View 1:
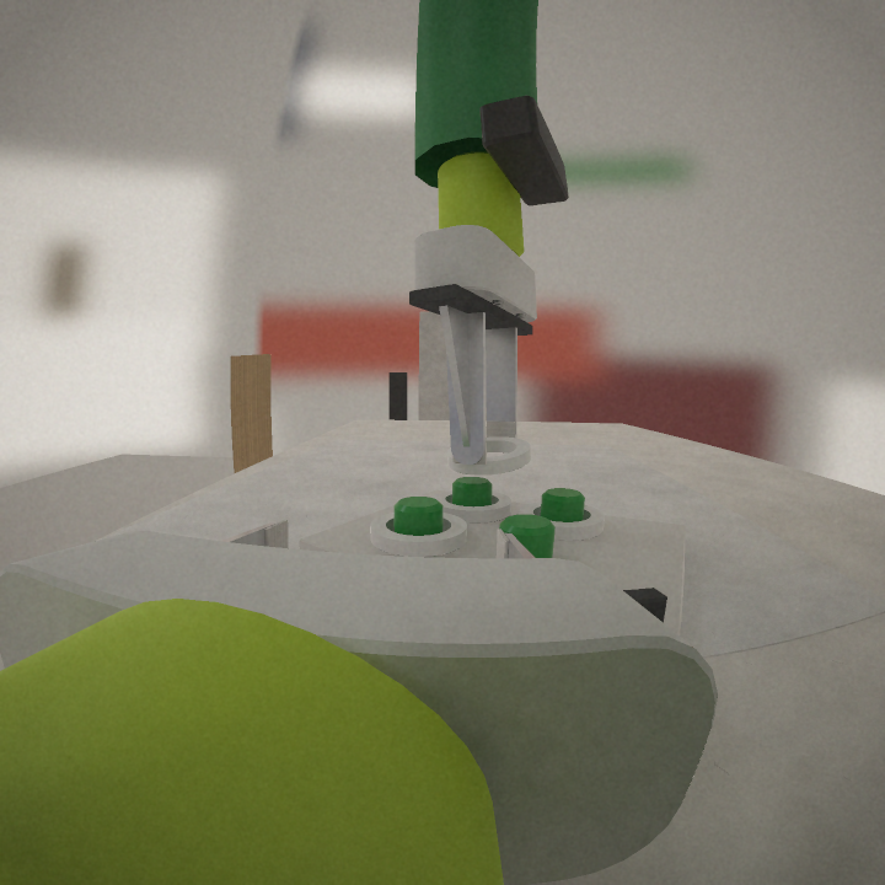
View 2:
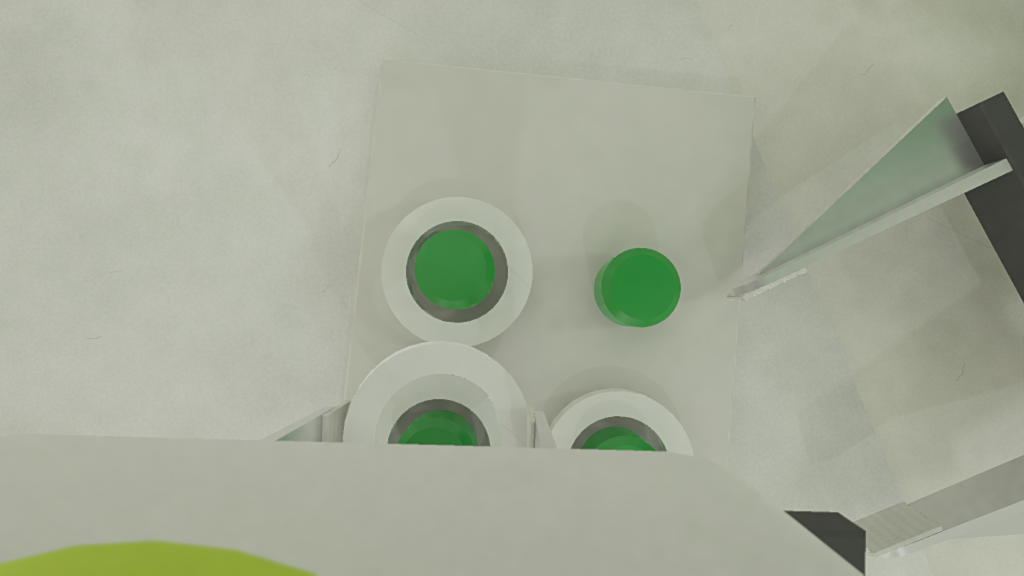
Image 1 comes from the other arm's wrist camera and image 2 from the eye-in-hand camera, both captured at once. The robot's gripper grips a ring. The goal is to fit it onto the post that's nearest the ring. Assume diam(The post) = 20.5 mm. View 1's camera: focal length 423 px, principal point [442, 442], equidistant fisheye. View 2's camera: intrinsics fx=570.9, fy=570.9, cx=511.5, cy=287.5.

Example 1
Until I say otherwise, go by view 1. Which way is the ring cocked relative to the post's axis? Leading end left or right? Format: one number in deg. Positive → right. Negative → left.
+6
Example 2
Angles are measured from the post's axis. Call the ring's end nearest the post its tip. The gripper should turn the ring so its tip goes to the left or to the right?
So the tip goes to the left.
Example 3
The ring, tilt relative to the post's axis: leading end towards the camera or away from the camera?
Away
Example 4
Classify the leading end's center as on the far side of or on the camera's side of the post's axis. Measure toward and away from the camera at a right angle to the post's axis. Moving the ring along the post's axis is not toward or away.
Camera's side
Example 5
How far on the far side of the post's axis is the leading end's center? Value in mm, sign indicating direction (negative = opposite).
-6
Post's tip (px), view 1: [472, 480]
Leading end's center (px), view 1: [489, 460]
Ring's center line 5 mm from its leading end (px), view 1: [488, 451]
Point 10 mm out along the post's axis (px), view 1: [473, 460]
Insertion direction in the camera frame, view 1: [-0.01, 0.99, 0.14]
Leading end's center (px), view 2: [438, 430]
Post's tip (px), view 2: [433, 460]
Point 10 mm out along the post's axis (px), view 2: [428, 471]
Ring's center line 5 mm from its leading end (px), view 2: [439, 435]
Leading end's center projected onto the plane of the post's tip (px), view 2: [443, 421]
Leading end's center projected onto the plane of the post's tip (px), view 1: [488, 483]
